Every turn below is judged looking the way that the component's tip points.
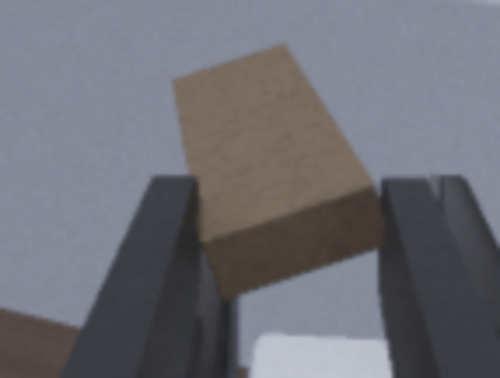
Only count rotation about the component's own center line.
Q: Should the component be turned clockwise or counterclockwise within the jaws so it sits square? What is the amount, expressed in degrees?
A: clockwise, 16.7°
